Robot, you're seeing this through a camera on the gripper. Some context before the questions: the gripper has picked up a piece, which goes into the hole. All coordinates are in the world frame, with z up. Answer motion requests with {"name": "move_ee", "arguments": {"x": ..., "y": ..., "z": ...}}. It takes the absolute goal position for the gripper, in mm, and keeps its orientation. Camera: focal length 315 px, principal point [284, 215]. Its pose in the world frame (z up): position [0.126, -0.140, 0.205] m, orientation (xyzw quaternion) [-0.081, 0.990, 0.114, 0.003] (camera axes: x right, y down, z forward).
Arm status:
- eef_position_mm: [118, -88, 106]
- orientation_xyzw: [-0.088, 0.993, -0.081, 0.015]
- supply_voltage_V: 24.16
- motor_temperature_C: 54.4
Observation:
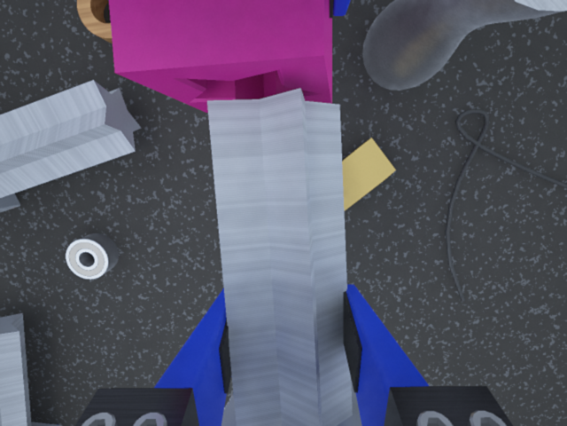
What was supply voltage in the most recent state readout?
24.16 V

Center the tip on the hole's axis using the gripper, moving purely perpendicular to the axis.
{"name": "move_ee", "arguments": {"x": 125, "y": -87, "z": 105}}
